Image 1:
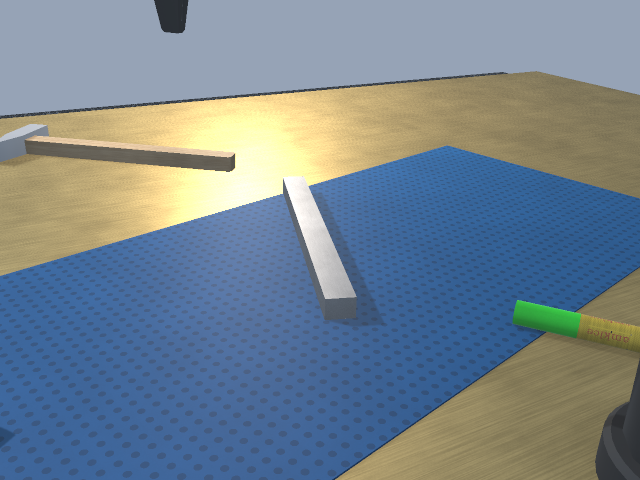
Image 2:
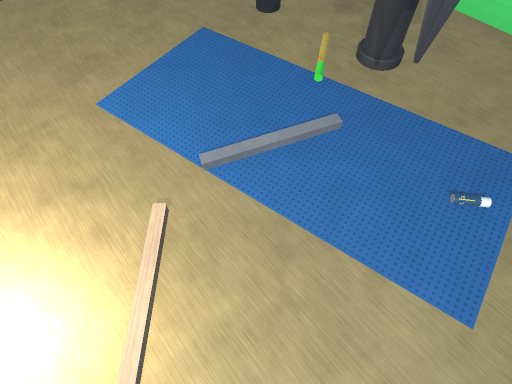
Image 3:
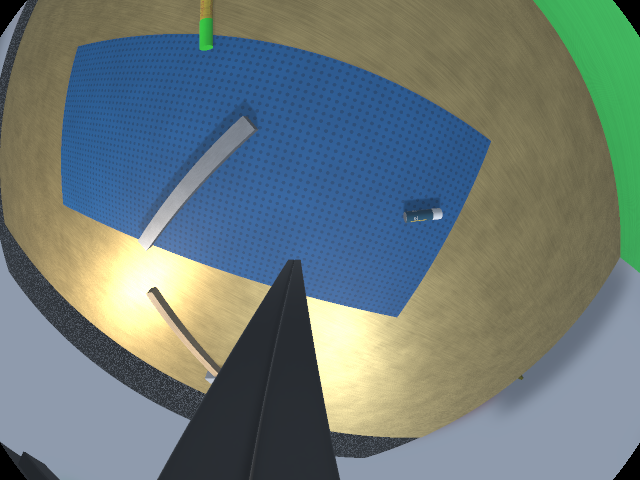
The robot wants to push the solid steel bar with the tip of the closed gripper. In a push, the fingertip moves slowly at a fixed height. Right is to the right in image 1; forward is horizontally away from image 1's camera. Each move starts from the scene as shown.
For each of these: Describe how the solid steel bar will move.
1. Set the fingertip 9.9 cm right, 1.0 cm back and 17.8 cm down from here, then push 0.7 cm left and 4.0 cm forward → It slides along with almost no turn.
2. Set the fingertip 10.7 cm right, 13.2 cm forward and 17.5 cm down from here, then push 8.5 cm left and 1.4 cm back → It slides, and turns clockwise by about 30° (seen from above).
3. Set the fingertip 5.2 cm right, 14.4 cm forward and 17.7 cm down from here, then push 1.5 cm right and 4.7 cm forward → It slides, and turns clockwise by about 10° (seen from above).
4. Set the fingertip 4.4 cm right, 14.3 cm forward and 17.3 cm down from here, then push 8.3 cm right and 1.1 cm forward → It slides, and turns clockwise by about 25° (seen from above).
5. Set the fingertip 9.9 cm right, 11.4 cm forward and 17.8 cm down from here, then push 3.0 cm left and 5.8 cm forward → It slides along with almost no turn.
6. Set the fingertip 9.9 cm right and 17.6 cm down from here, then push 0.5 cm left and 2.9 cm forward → It slides along with almost no turn.
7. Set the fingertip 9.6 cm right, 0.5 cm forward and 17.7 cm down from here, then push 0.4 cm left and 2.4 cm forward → It slides along with almost no turn.
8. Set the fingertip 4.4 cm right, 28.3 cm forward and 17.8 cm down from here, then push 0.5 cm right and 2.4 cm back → It slides along with almost no turn.
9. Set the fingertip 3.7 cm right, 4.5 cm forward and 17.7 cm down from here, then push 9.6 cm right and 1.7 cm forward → It slides, and turns counterclockwise by about 25° (seen from above).
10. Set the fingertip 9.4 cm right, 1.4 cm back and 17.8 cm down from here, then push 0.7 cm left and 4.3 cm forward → It slides along with almost no turn.
